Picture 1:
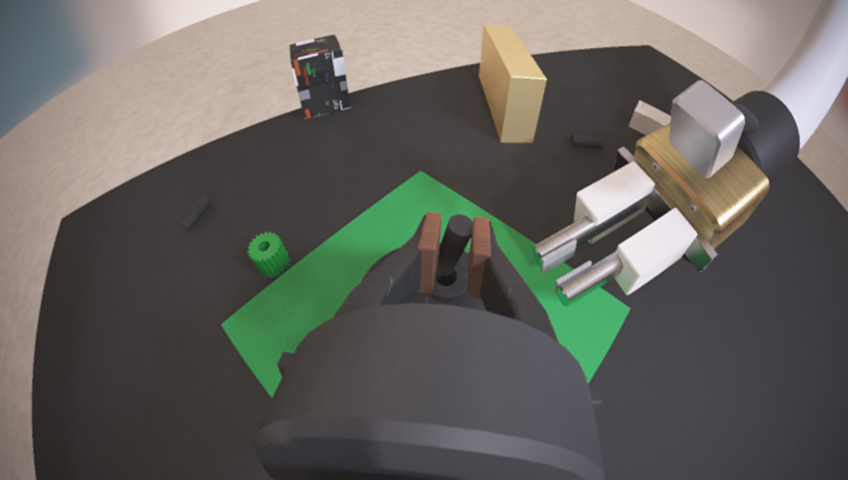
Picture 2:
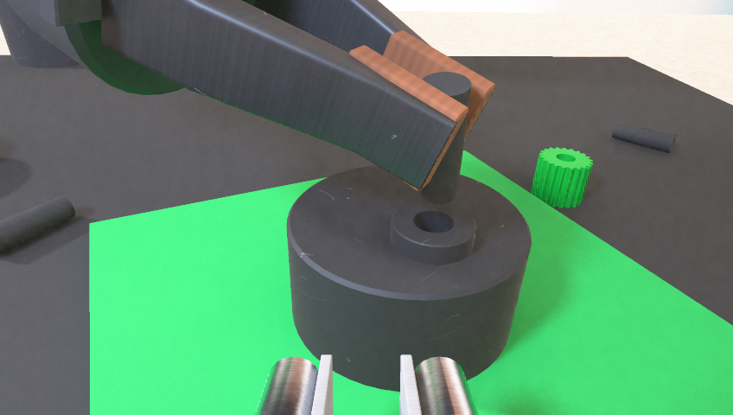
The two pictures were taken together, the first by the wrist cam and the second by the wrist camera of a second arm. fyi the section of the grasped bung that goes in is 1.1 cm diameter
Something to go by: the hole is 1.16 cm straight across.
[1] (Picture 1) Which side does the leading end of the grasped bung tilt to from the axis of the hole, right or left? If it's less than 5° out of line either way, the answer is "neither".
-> Left
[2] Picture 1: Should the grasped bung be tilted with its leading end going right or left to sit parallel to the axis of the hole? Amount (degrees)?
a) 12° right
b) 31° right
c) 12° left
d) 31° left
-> a
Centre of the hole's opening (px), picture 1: [446, 276]
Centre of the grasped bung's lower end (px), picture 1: [443, 267]
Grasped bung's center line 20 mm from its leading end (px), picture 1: [453, 243]
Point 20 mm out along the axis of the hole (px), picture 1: [447, 253]
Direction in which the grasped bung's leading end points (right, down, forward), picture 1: [-0.19, 0.61, 0.77]
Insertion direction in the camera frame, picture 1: [0.01, 0.62, 0.78]
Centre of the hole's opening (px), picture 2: [433, 221]
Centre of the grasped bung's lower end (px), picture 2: [438, 192]
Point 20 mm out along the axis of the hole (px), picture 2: [441, 157]
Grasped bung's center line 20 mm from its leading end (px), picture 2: [442, 131]
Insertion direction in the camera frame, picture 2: [-0.03, 0.86, 0.52]
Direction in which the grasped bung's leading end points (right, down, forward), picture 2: [0.05, 0.74, 0.67]
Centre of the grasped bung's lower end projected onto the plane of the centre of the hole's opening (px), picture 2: [435, 218]
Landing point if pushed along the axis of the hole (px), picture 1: [442, 276]
